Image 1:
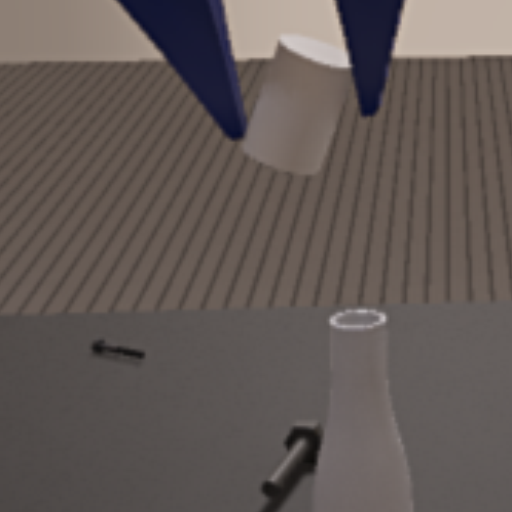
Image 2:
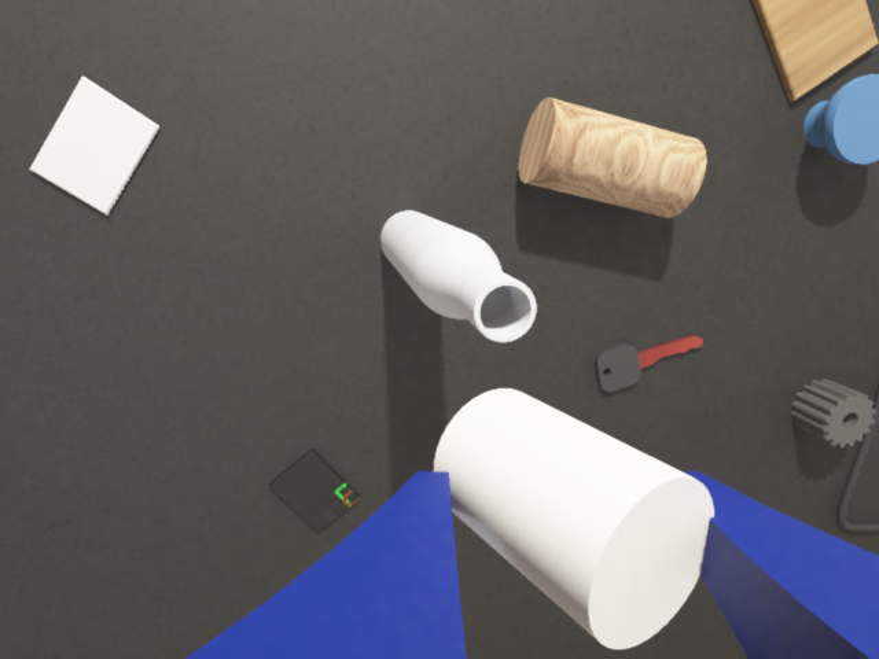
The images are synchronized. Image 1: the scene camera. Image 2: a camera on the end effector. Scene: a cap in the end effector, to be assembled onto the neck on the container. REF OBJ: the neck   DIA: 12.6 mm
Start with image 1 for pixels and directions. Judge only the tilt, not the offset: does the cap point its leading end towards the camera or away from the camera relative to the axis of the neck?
Away
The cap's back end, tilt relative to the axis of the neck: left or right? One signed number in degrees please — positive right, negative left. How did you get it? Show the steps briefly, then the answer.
Leading end at (280, 158)
20 mm back along its center line: (310, 73)
If it were straight, that would be at (276, 67)
The difference has a component of 33.8 px right
At about 4.79 px/mm, that's 33.8 / 4.79 = 7.1 mm
Its back end leans asin(7.1 / 20) = 21° that way, so its leading end points left
Answer: +21
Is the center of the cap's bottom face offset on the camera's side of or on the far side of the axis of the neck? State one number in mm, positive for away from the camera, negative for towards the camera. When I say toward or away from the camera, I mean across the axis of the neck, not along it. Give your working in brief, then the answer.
Image 1: leading end at (280, 158), neck at (357, 319)
Image 2: leading end at (489, 452), neck at (505, 311)
Let g be the gap along the axis, d the offset away from image 1's camera, and s the offset to the right in image 1
s ≈ -15.6 mm
In image 1 it looks 35.2 mm out along the axis: 0.94 g + 0.33 d + 0.01 s = 35.2
In image 2 it looks 9.3 mm out along the axis: 0.38 g - 0.67 d + 0.64 s = 9.3
Solving: g = 39.8 mm, d = -6.2 mm
Answer: -6.2
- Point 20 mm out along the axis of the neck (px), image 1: (355, 233)
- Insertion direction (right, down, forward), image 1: [-0.01, 0.98, 0.20]
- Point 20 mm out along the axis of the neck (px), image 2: (543, 339)
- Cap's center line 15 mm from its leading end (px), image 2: (574, 509)
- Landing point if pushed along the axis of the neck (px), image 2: (432, 358)
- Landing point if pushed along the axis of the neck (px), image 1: (286, 332)
